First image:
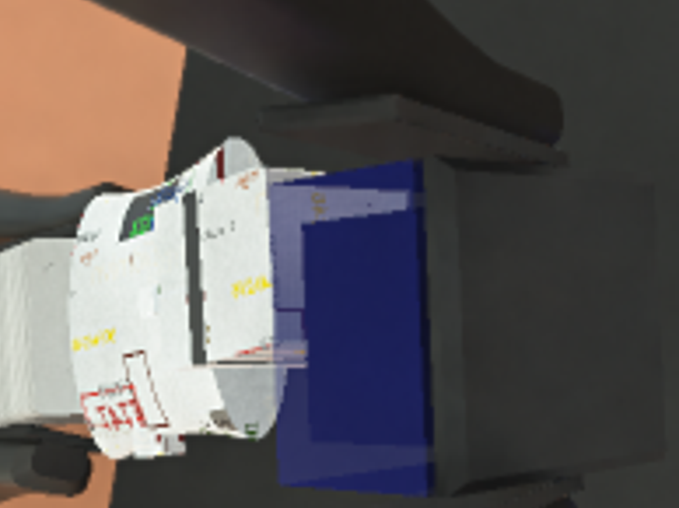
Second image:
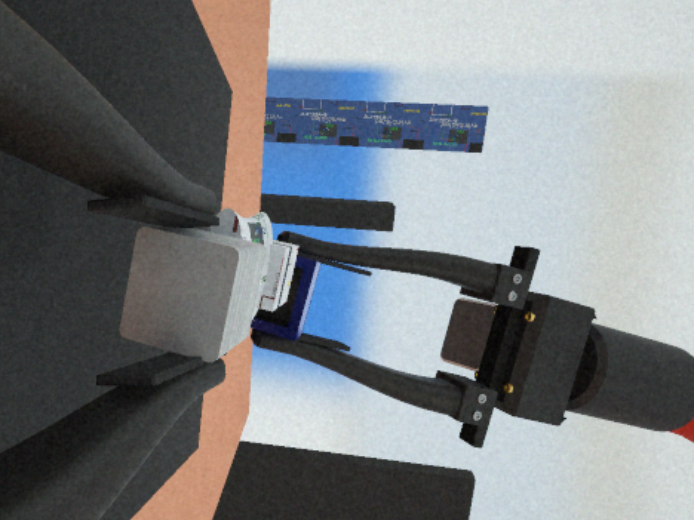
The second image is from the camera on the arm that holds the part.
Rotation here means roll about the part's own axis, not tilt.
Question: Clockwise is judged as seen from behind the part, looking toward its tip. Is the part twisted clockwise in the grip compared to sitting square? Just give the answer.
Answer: Yes
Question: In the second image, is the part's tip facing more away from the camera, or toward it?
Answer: Away
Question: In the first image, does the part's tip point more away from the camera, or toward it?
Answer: Toward
